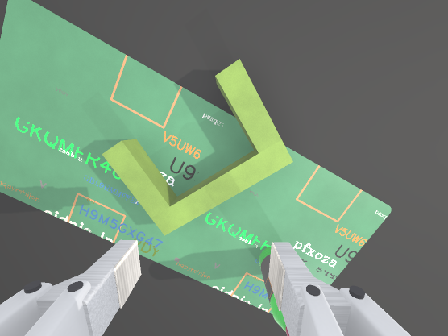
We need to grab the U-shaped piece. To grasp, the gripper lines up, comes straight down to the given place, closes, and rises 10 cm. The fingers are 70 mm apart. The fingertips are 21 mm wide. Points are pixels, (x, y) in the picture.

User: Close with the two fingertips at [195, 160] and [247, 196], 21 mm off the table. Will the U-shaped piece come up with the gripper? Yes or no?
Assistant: Yes
